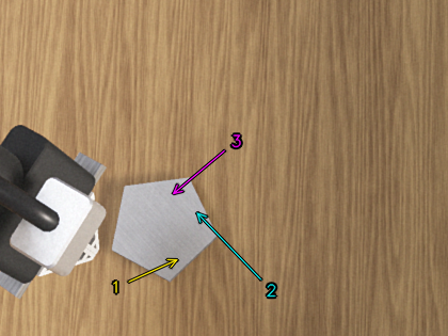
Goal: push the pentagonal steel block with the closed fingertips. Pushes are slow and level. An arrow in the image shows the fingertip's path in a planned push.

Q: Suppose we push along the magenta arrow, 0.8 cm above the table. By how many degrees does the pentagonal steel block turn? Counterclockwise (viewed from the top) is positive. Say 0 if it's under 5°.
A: 13
